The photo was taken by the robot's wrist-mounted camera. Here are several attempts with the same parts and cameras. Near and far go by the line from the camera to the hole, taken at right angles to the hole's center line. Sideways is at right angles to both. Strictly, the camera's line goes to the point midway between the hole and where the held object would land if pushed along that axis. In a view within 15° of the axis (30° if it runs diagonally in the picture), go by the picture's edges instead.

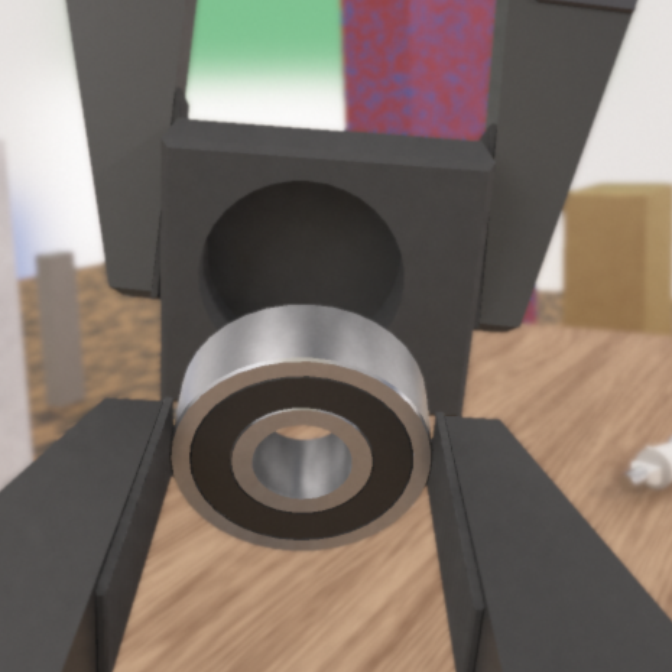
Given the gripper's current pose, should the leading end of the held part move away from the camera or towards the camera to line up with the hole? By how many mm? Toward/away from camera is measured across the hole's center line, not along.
6.4 mm towards
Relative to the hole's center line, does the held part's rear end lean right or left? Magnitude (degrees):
1 degree right
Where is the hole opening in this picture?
(301, 279)

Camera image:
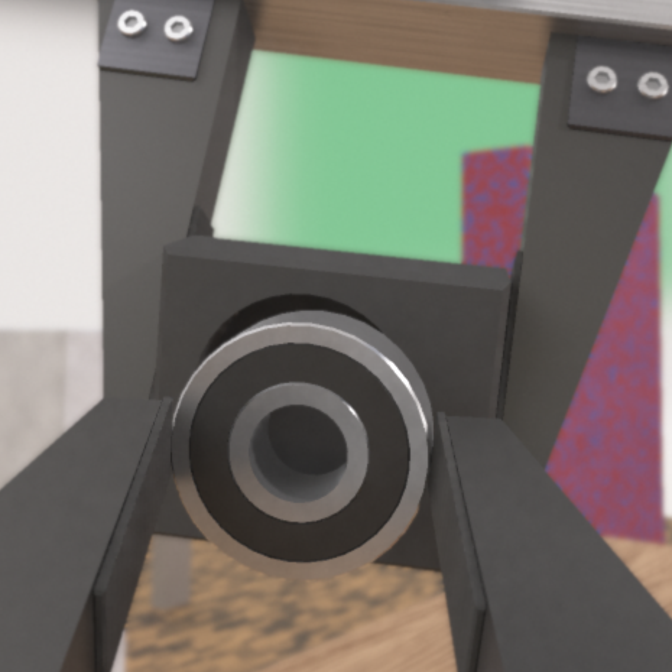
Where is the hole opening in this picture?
(300, 402)

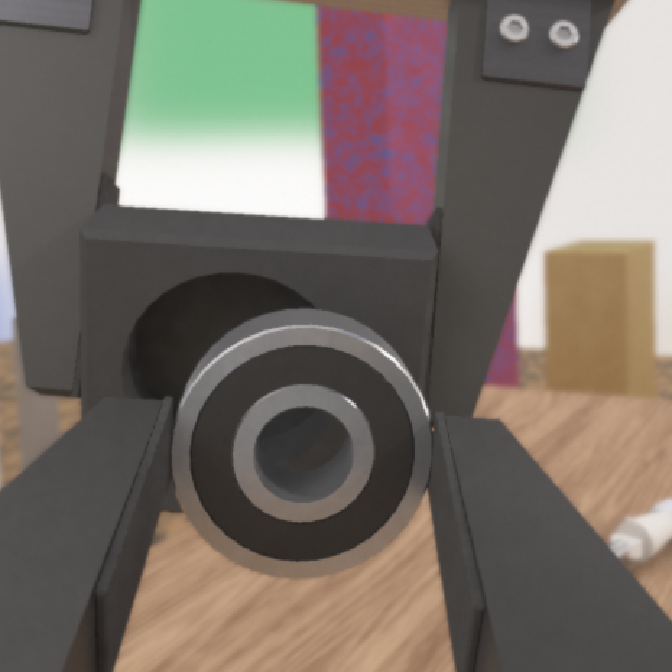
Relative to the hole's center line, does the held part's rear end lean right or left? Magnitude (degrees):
1 degree right
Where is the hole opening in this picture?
(233, 377)

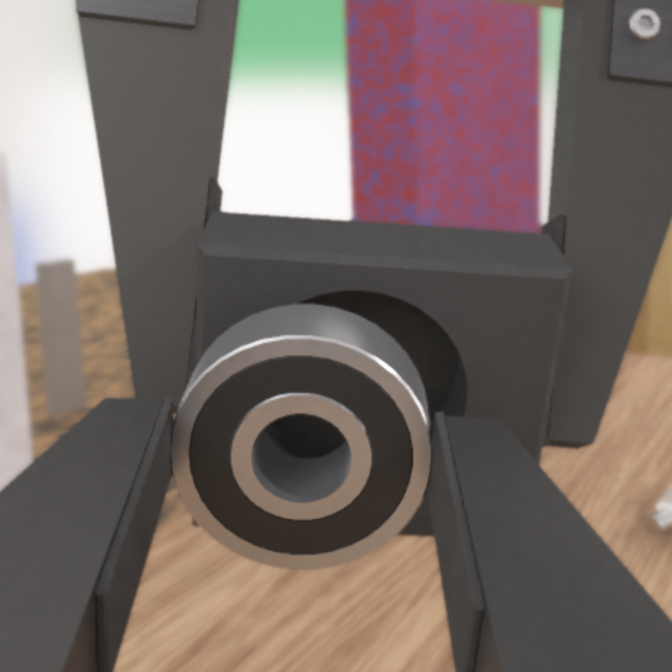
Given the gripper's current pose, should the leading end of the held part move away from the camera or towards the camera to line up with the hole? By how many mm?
0.8 mm away
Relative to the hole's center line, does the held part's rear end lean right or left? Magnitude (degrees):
2 degrees left
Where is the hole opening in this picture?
(353, 396)

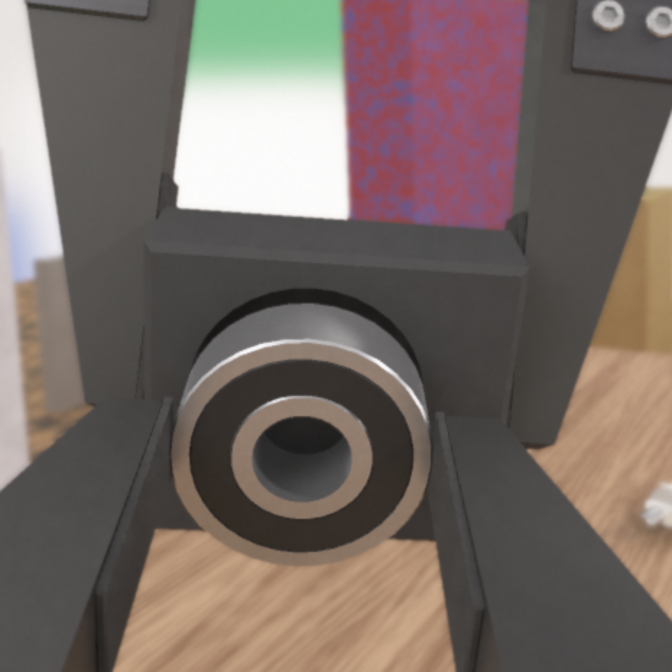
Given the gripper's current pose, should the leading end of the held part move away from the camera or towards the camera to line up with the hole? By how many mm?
0.0 mm
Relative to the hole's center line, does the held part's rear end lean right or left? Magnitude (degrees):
0 degrees
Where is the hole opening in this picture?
(306, 397)

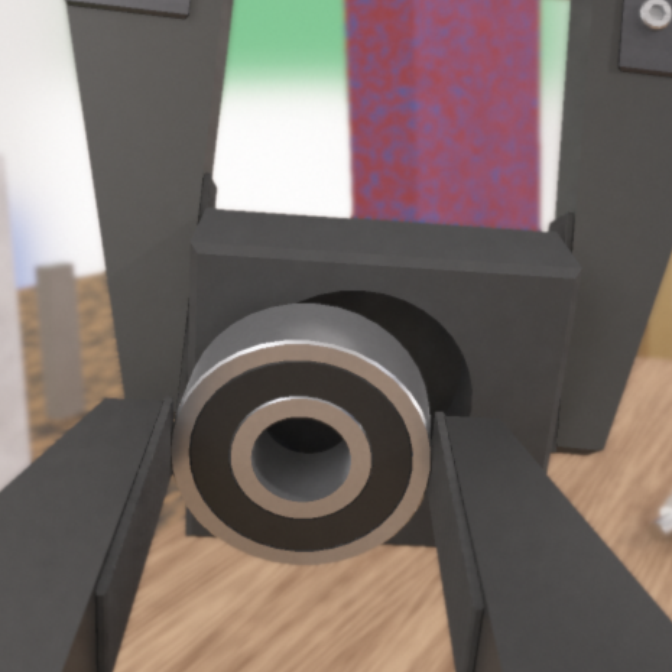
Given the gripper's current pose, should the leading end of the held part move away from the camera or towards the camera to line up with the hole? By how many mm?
0.8 mm towards
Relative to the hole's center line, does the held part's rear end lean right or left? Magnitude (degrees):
3 degrees left
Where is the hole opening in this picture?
(352, 401)
